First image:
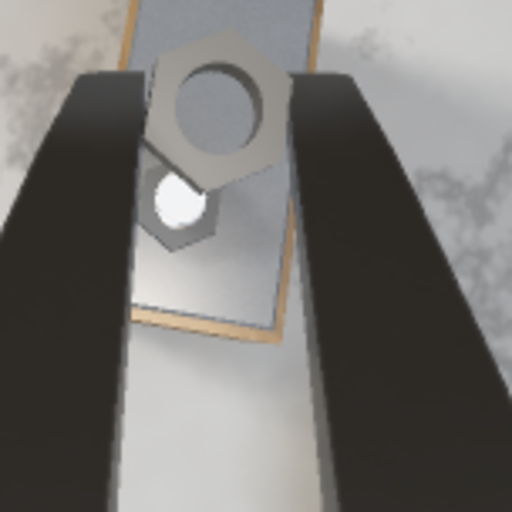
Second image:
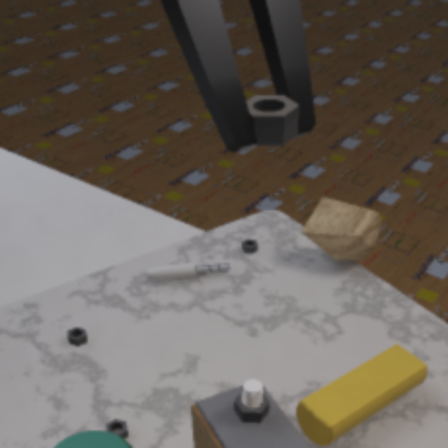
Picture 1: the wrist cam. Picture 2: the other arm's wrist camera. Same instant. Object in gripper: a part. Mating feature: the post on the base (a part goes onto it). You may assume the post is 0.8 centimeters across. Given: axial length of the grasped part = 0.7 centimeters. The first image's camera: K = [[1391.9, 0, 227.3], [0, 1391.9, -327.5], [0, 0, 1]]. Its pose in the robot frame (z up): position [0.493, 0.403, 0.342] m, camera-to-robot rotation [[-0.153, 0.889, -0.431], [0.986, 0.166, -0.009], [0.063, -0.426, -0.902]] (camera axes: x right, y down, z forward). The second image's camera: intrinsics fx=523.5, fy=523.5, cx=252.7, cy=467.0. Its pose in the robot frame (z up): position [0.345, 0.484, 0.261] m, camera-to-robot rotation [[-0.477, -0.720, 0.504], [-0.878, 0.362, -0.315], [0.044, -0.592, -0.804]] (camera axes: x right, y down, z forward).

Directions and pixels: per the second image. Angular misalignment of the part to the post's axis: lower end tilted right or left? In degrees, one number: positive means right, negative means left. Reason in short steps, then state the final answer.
Lower end at (269, 135)
10 mm back along its center line: (269, 90)
If it were straight, that would be at (271, 90)
The difference has a component of 2.5 px left
At about 4.1 px/mm, that's 2.5 / 4.1 = 0.6 mm
Its upper end leans asin(0.6 / 10) = 3° that way, so its lower end points right
Answer: 3
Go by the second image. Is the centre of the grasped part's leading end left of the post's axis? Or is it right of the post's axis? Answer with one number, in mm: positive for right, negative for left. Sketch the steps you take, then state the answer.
Lower end at (269, 135), post at (253, 385)
Gap along the axis ≈ 90.2 mm
Pushed straight on, it lands at (253, 385)
Its miss has a component of 0.3 px right
Scale that way ≈ 2.51 px/mm
Offset = 0.3 / 2.51 = 0.1 mm
Answer: 0.1
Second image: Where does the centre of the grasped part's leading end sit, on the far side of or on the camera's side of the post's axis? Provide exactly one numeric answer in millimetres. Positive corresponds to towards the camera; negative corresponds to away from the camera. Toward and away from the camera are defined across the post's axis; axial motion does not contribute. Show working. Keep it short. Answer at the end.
Lower end at (269, 135), post at (253, 385)
Gap along the axis ≈ 90.2 mm
Pushed straight on, it lands at (253, 385)
Its miss has a component of 0.0 px away from the camera
Scale that way ≈ 1.79 px/mm
Offset = 0.0 / 1.79 = 0.0 mm
Answer: 0.0
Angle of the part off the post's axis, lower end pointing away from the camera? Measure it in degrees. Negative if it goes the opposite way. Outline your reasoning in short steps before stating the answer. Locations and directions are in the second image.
If it were straight, the part would be seen about 69° from end-on
It's seen about 69° from end-on
Its upper end leans 69 - 69 = 0°
Answer: 0
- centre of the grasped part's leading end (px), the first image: (211, 115)
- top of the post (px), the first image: (181, 197)
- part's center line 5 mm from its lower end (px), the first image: (217, 110)
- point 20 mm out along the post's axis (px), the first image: (186, 184)
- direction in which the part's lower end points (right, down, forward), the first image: [-0.11, 0.39, 0.91]
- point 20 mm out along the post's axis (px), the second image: (255, 346)
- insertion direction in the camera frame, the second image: [-0.04, 0.59, 0.80]
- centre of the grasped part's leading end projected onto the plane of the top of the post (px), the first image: (180, 196)
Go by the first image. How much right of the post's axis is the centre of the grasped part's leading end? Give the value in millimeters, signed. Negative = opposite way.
-0.1
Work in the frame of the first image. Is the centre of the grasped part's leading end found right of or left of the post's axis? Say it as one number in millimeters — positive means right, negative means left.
-0.1
